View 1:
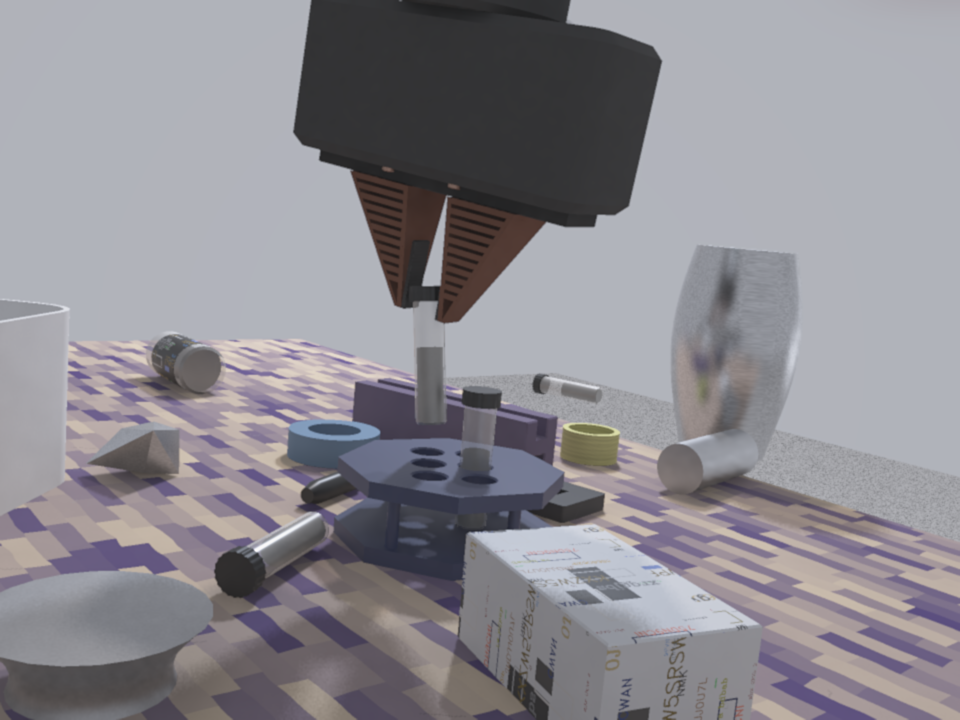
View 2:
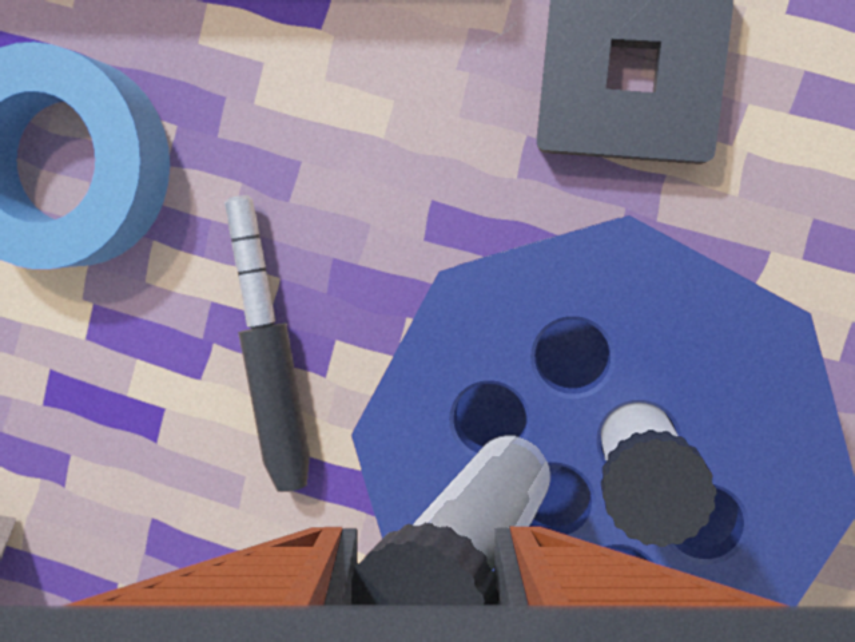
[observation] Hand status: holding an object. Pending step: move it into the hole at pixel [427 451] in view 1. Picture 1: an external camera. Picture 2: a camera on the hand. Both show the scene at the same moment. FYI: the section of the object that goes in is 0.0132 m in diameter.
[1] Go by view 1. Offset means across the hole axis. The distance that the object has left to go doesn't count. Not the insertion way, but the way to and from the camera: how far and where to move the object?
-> 7.8 mm farther from the camera
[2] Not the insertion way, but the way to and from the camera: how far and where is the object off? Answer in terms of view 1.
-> 7.8 mm too close to the camera
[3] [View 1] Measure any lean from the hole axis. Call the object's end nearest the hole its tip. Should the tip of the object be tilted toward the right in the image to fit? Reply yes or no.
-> no
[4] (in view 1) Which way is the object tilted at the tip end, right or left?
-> Right
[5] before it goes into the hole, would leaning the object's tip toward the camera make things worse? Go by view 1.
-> yes
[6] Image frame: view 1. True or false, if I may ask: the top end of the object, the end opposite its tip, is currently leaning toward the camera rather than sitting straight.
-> False
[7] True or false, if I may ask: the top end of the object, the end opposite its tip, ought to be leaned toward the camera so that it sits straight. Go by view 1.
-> True
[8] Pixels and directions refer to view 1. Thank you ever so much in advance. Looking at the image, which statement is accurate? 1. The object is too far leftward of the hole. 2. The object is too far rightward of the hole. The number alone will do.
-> 2
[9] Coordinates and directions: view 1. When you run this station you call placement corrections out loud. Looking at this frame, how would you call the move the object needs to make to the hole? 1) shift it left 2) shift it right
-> 1
